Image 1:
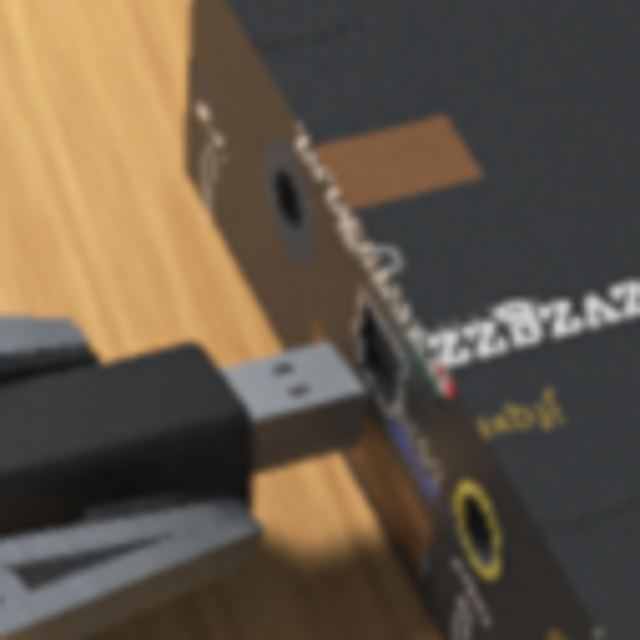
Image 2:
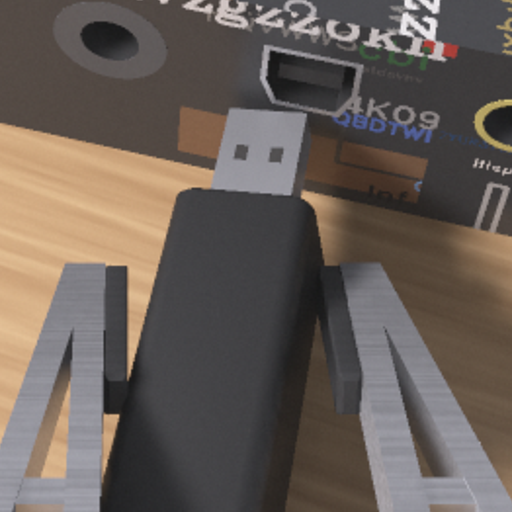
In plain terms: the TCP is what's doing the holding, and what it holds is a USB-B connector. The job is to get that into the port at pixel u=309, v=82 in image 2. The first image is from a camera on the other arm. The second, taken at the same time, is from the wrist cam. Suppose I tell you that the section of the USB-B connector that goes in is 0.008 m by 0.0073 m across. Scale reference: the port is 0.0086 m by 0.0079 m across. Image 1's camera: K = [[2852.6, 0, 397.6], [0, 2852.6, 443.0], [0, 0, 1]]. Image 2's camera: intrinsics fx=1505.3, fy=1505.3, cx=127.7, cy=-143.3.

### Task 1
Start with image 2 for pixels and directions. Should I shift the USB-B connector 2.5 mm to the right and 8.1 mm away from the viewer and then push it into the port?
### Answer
No. That move goes the wrong way. Swing the USB-B connector's back end 2° away from the viewer, pivoting on its tip. Turn it 12° clockwise, as seen from its back end. Move the USB-B connector 2.5 mm to the right and 8.1 mm toward the viewer. Then push it straight in.
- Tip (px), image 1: (348, 398)
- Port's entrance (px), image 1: (379, 357)
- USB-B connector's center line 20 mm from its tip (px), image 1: (141, 451)
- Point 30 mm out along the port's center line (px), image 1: (54, 445)
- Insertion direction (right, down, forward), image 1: [0.91, -0.26, 0.33]
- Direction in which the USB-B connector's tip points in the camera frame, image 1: [0.90, -0.24, 0.36]
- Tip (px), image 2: (272, 131)
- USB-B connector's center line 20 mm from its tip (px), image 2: (237, 299)
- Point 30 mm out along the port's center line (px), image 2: (251, 356)
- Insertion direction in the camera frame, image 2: [0.25, -0.68, 0.69]
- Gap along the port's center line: 1.1 mm
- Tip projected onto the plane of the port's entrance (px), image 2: (274, 123)
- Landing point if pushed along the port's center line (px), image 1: (359, 395)

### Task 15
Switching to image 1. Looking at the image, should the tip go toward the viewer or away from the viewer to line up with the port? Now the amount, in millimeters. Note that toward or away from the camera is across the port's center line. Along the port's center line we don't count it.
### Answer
Toward, 8.0 mm
